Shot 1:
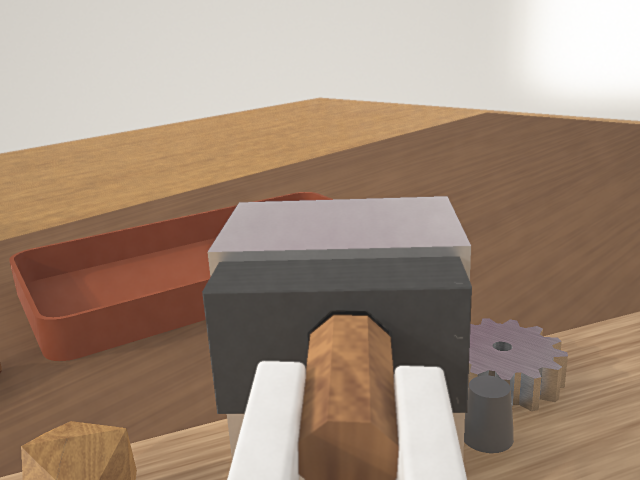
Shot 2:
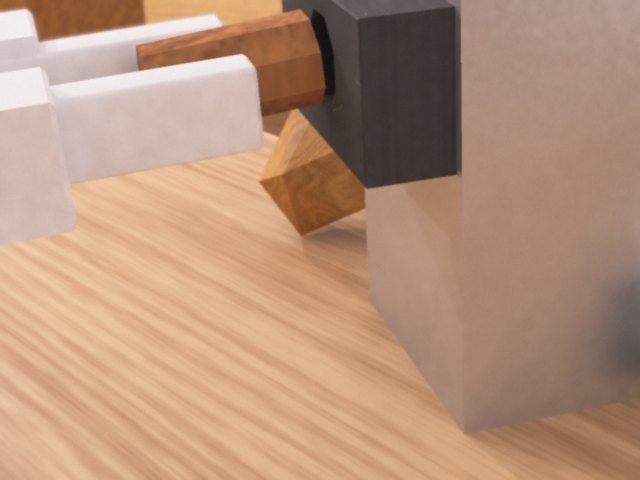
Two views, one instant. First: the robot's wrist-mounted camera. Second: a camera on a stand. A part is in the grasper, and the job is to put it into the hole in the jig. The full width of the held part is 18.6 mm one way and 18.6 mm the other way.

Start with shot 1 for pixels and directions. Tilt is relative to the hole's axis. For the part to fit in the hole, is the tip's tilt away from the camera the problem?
No
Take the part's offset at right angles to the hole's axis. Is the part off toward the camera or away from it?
toward
